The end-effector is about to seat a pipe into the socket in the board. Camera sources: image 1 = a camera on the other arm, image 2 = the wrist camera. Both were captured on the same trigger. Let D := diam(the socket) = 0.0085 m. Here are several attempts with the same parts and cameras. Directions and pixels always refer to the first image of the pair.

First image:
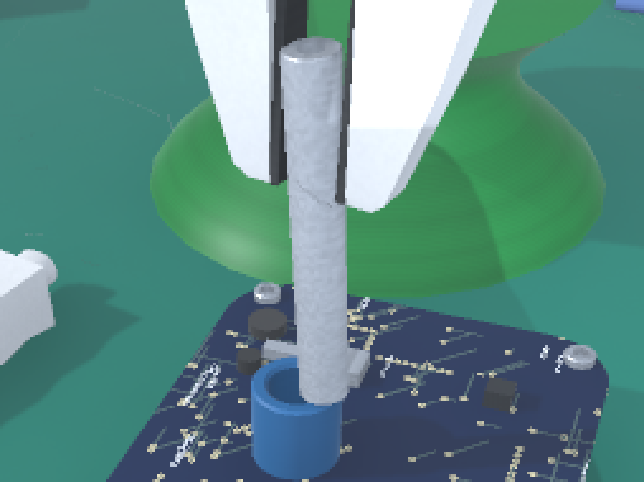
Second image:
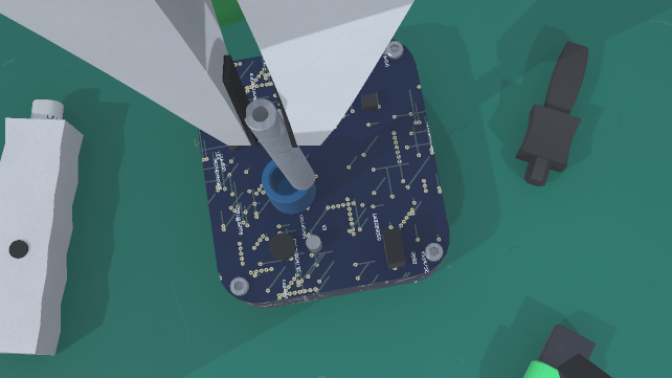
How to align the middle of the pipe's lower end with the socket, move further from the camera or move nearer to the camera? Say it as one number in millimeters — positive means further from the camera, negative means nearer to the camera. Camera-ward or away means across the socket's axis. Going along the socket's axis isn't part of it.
2.0

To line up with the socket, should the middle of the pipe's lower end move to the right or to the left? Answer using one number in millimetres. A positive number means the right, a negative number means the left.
-3.8

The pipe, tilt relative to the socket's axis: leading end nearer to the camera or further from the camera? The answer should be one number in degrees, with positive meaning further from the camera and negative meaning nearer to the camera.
-2.0

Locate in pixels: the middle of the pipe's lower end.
[324, 390]

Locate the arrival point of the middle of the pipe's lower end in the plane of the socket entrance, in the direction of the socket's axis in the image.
[324, 392]

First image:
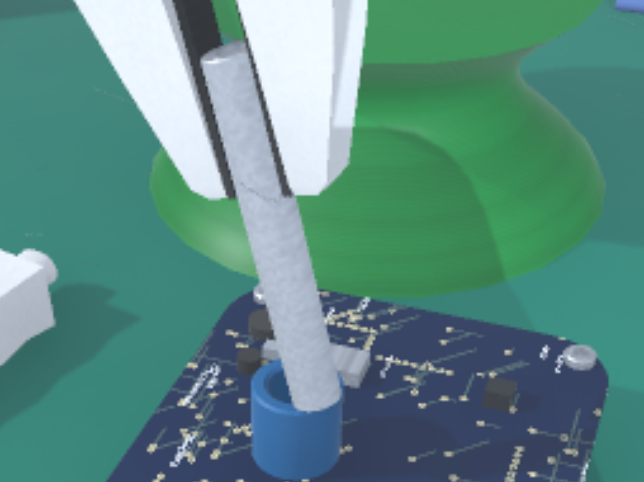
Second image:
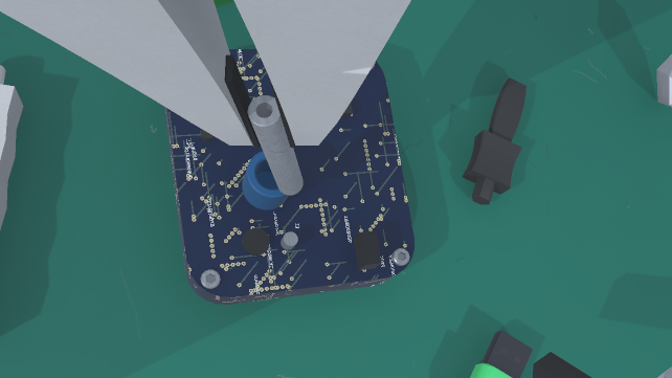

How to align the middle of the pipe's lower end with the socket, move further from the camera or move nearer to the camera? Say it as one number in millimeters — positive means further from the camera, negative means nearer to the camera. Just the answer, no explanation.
4.6

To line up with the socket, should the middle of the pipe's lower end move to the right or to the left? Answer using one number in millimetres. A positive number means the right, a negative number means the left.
-2.9

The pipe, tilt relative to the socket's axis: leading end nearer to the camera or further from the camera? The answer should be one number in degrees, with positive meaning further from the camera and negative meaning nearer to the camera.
-8.2

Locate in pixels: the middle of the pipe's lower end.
[317, 397]

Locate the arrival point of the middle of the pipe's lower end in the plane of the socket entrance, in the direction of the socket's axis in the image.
[317, 404]

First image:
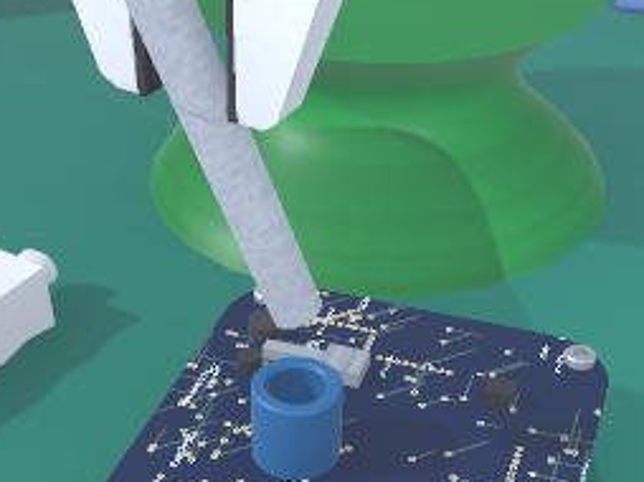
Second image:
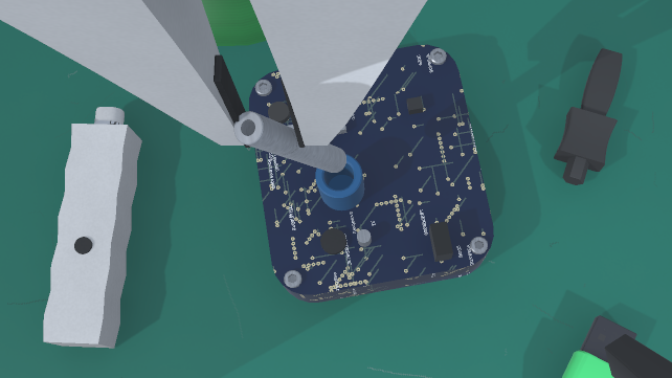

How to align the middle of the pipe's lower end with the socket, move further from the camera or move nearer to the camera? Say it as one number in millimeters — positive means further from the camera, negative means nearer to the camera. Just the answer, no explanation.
0.0

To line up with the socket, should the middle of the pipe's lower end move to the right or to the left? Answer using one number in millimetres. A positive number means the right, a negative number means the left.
0.1

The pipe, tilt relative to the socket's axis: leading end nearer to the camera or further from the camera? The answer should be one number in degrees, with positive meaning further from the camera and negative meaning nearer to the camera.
1.4

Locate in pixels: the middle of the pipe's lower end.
[297, 311]

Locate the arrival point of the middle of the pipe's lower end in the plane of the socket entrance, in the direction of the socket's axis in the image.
[296, 383]

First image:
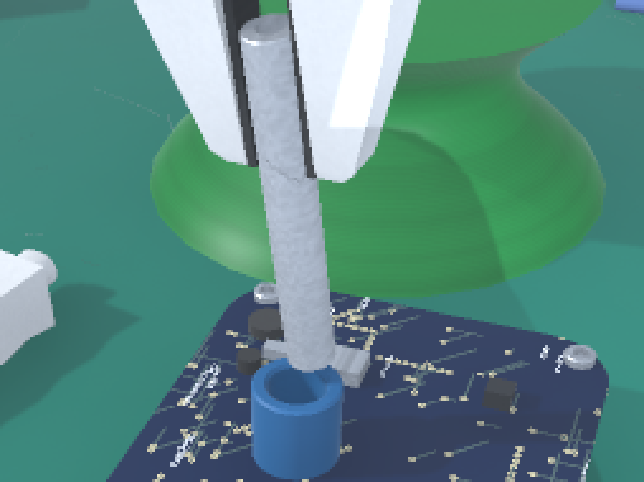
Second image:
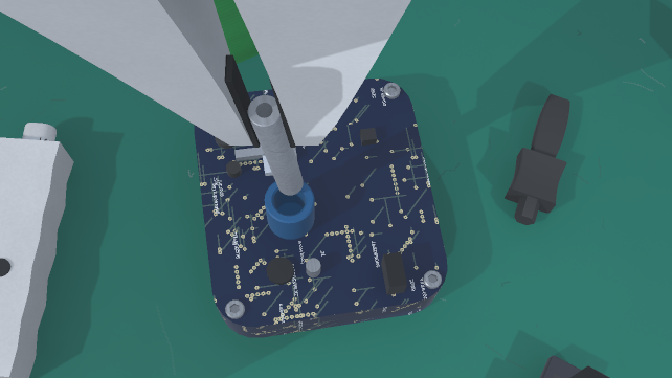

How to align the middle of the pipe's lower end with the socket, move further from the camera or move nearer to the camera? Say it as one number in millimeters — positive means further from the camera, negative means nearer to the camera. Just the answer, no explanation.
-3.2

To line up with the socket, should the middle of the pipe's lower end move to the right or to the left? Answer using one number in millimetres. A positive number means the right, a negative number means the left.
-1.9

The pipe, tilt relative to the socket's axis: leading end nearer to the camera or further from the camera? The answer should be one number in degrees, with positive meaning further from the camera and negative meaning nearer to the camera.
3.3

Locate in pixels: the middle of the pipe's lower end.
[311, 355]

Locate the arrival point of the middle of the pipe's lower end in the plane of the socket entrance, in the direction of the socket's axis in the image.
[311, 369]
